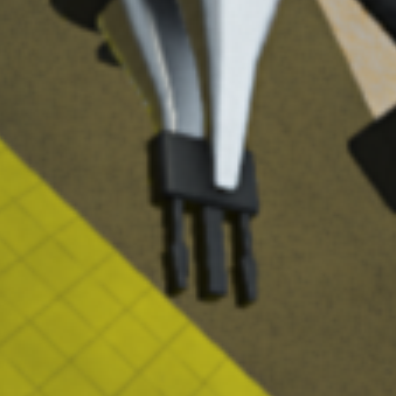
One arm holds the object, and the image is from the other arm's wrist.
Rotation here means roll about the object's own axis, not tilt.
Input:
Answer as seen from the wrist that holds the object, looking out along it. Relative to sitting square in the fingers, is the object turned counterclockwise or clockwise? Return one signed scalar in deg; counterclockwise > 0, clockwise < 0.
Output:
-1

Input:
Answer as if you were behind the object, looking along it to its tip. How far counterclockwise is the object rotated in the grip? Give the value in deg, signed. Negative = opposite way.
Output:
-1

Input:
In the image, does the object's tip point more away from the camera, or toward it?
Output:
Toward

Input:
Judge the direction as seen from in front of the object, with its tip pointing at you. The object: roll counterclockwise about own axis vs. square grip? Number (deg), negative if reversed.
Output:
1
